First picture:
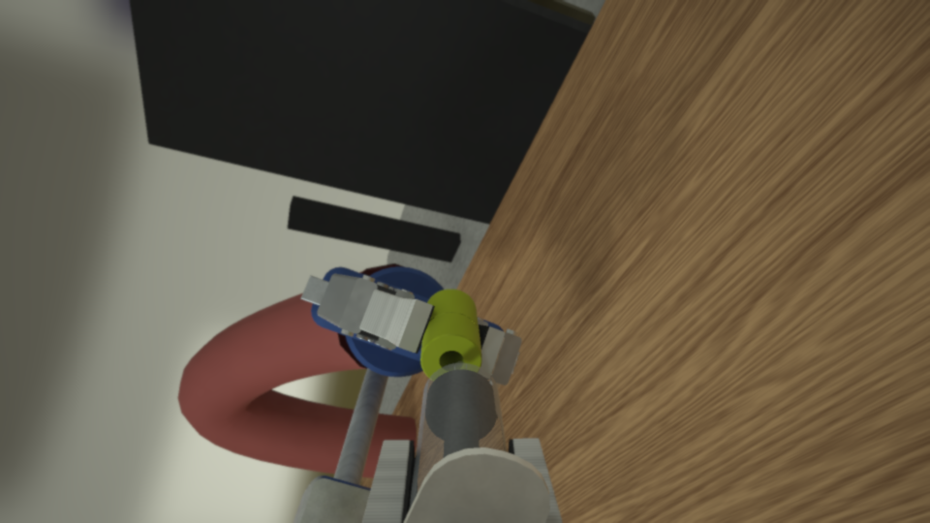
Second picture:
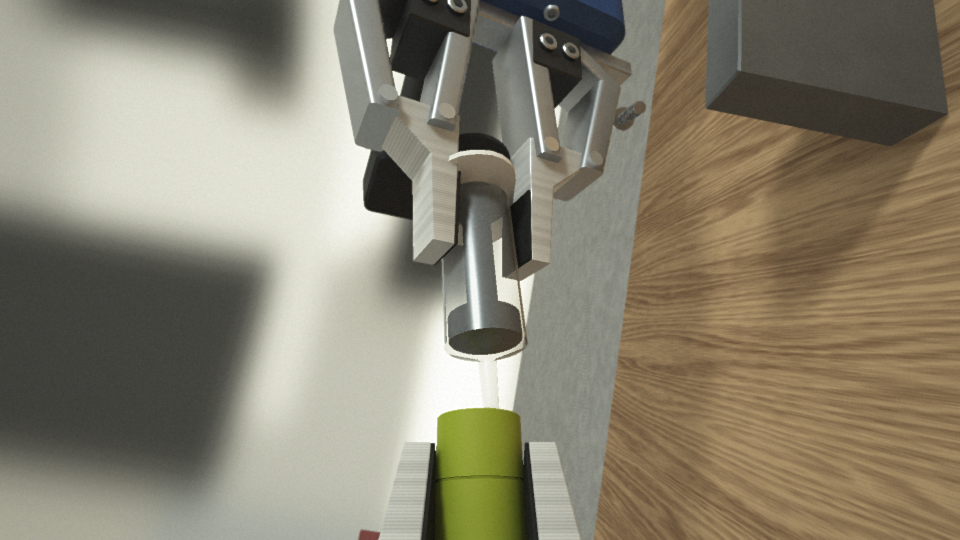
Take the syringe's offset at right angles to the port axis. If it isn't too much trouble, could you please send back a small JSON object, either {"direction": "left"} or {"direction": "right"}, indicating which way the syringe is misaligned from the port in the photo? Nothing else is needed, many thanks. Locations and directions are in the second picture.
{"direction": "right"}

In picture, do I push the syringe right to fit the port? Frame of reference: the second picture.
No

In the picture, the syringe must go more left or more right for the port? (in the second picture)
More left

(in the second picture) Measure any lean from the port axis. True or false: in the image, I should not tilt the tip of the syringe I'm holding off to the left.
False

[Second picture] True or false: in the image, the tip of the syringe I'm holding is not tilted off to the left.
True

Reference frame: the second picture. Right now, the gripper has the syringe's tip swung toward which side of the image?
Right

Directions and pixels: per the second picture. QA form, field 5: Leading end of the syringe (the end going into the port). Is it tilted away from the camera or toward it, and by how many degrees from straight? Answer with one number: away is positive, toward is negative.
-4°

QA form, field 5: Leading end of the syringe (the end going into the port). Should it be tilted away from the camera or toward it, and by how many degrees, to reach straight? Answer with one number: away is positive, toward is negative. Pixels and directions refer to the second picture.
4°
